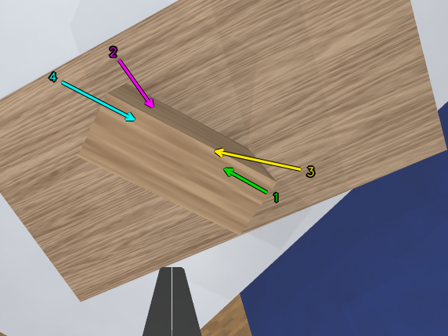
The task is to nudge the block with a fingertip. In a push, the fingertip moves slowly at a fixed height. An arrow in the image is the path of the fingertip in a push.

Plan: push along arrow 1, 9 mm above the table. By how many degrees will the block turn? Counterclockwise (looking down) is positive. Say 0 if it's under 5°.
0
